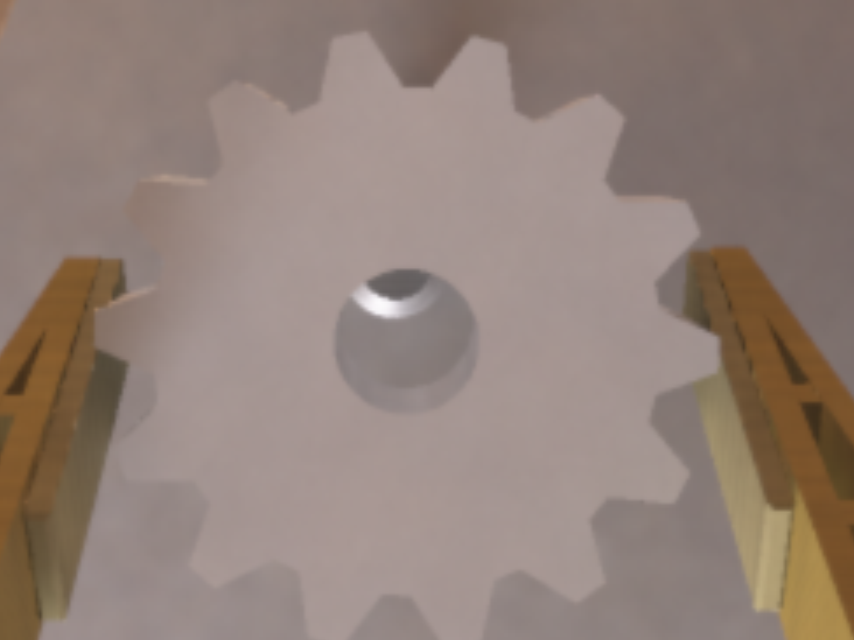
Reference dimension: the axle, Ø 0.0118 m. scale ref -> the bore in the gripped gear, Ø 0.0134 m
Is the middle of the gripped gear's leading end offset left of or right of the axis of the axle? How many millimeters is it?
Right, 1 mm
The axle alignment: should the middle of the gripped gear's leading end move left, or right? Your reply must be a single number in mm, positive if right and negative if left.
-1
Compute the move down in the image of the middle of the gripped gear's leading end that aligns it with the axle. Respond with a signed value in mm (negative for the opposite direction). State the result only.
-5
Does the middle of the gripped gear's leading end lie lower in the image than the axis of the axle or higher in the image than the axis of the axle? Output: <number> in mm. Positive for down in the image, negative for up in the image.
5
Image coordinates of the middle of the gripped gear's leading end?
[406, 322]
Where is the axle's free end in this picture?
[395, 264]
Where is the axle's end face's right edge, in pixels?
[431, 264]
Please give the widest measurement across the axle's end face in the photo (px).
73 px
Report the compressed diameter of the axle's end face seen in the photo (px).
72 px
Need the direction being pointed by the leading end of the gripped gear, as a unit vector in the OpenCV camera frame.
[0.00, -0.01, 1.00]
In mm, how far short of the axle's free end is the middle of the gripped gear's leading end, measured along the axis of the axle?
Unclear when looking along the axis: probably 0 to 16 mm. A side view would settle it.
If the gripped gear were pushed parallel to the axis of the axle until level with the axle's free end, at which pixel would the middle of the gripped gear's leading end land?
[406, 313]
